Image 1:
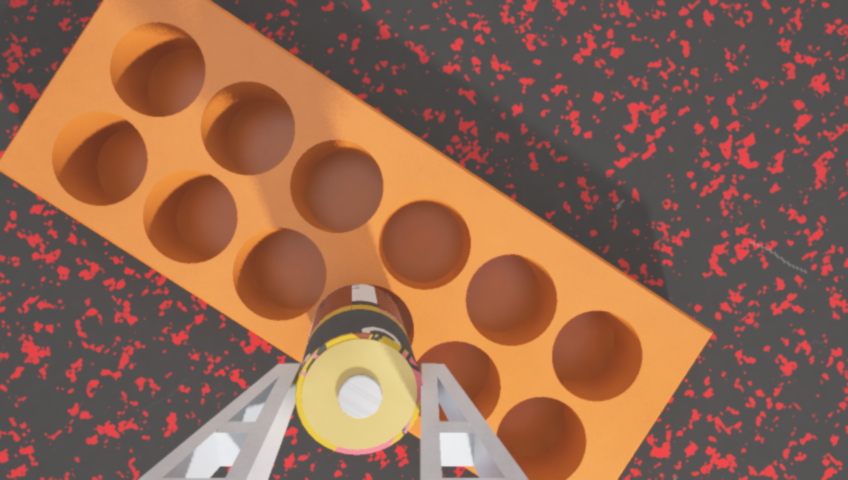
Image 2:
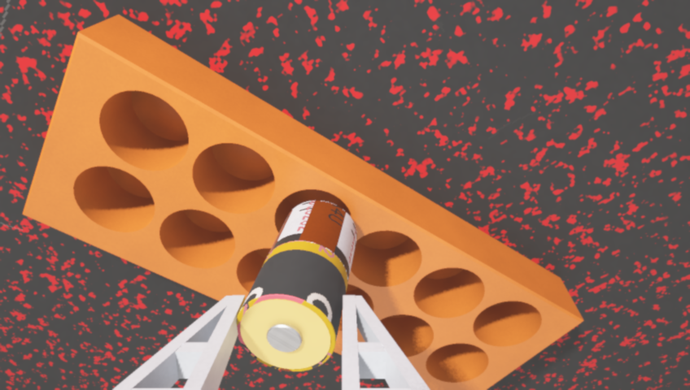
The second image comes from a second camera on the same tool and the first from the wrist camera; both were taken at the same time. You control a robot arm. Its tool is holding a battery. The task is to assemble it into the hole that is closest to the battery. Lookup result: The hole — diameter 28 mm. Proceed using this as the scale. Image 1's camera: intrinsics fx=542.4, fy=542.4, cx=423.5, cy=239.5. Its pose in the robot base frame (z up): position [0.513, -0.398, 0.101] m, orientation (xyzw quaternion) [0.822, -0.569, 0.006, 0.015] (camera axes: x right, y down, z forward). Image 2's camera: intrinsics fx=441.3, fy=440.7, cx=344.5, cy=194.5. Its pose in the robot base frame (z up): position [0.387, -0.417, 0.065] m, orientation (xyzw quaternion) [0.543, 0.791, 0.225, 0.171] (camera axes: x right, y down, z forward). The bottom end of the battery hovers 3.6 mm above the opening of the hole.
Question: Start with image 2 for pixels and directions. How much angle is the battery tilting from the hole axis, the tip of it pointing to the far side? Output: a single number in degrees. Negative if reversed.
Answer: 5
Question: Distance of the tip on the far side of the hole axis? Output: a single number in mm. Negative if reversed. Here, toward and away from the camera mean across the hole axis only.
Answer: 1.4
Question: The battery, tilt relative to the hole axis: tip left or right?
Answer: Right
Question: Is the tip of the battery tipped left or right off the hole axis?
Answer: Right
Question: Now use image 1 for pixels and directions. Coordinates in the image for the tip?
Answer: (357, 327)
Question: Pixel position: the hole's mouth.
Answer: (367, 330)
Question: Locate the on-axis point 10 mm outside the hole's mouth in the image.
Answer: (365, 337)
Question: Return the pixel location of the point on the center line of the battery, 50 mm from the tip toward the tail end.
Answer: (360, 394)
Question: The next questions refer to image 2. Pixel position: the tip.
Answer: (320, 232)
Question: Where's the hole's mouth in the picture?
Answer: (313, 222)
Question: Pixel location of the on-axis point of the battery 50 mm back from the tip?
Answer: (284, 335)
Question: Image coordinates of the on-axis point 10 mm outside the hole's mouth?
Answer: (310, 239)
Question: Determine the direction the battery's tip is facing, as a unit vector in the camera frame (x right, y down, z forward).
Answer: [0.13, -0.45, 0.88]
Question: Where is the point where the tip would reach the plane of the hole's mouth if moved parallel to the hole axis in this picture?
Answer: (321, 226)
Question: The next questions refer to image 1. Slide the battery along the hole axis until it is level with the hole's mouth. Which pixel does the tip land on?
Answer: (358, 324)
